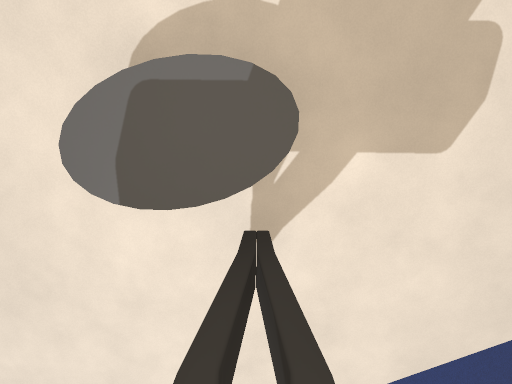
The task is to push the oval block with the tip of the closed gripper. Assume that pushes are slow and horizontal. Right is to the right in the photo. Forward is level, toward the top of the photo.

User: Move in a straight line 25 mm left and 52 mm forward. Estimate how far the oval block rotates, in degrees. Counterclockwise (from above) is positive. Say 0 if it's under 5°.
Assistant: 0

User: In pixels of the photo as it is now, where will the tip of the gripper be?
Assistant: (203, 150)

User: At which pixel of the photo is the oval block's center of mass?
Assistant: (191, 134)
